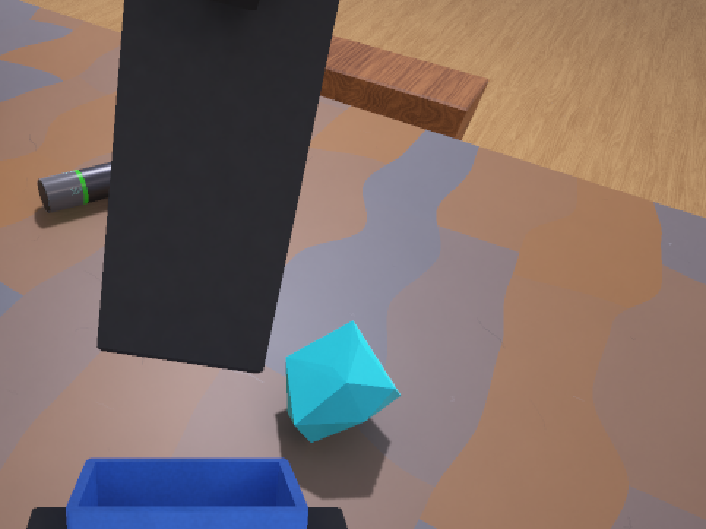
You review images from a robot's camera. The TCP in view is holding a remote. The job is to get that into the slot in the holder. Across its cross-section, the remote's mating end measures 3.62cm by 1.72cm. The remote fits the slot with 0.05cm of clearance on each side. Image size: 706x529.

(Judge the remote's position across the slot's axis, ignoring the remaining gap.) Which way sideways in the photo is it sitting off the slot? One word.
left

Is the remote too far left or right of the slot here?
left

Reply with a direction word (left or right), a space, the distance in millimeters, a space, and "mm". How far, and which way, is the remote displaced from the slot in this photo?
left 1.1 mm

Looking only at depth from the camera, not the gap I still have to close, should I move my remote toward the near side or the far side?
Toward the near side.

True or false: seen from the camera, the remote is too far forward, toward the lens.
False

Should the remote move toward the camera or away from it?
toward

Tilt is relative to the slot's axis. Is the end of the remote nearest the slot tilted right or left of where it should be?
left

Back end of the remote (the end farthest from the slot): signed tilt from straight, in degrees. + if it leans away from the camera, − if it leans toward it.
-3°
